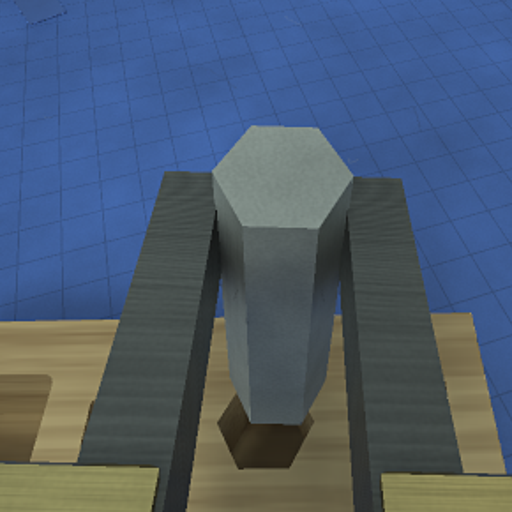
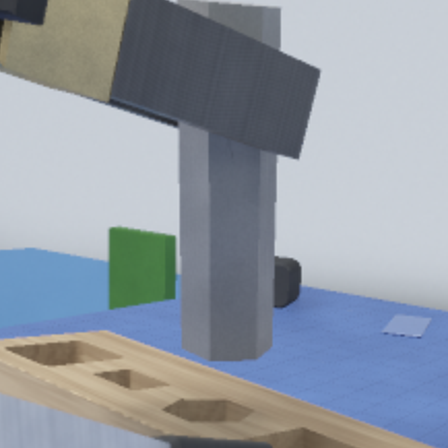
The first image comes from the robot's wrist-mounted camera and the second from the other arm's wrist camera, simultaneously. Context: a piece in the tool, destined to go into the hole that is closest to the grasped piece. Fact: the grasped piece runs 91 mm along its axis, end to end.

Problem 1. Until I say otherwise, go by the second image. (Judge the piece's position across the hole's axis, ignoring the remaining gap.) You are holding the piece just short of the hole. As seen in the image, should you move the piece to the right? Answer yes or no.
No

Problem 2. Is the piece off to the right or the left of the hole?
It's off to the right.

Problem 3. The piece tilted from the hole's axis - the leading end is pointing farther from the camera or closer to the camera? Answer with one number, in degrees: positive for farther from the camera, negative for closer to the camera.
+6

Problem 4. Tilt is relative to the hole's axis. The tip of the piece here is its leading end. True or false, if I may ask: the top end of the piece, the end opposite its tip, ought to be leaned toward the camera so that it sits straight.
False

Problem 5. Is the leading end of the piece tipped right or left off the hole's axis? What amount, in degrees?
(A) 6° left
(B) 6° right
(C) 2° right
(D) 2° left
C

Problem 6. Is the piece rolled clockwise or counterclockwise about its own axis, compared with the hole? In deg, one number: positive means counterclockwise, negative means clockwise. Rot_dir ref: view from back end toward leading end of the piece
-1

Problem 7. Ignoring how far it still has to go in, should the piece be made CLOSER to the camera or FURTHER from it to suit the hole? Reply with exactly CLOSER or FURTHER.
FURTHER

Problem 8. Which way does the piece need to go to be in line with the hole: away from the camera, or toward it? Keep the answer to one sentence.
It needs to go away from the camera.
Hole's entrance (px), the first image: x=265, y=422
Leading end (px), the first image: x=277, y=378
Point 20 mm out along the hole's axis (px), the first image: x=260, y=387
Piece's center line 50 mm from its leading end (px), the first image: x=280, y=286
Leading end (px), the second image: x=227, y=347
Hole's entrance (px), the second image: x=209, y=410
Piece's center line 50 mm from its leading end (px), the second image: x=228, y=170
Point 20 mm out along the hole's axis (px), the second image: x=211, y=344
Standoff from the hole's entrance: 19.8 mm
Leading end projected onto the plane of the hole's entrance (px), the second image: x=224, y=412
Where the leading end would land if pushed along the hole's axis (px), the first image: x=281, y=413
